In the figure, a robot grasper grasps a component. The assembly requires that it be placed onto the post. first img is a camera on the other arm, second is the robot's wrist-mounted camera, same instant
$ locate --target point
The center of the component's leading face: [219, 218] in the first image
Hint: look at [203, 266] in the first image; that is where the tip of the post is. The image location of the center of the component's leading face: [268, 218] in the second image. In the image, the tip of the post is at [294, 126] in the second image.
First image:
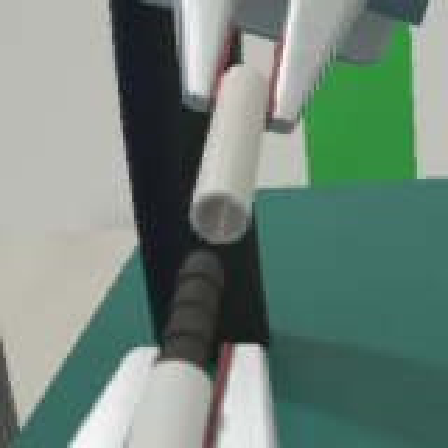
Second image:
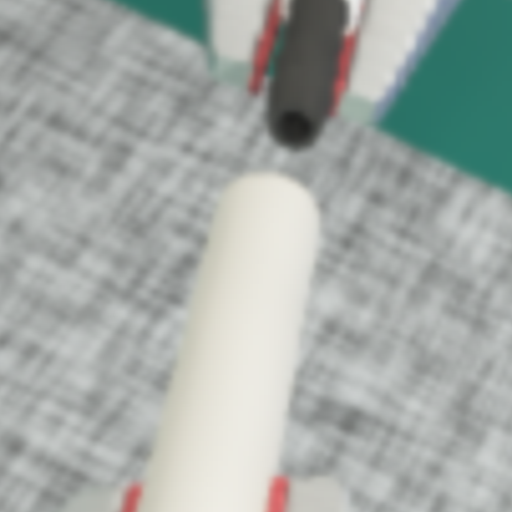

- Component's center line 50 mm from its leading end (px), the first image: [244, 90]
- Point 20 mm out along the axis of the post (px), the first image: [217, 200]
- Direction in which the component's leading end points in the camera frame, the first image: [0.05, 0.62, -0.79]
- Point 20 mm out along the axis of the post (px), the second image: [272, 226]
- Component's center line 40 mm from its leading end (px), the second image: [212, 473]
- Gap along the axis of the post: 16.3 mm
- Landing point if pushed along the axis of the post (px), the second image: [286, 137]
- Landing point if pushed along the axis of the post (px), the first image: [208, 273]

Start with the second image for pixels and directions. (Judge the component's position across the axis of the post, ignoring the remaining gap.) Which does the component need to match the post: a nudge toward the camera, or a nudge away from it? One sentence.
It needs a nudge toward the camera.

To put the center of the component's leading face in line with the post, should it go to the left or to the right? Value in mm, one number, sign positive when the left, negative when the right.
-0.6

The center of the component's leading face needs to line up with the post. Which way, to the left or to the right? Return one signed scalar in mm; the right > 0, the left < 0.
0.6

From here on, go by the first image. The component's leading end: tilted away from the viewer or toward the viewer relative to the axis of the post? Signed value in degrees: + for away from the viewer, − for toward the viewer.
0
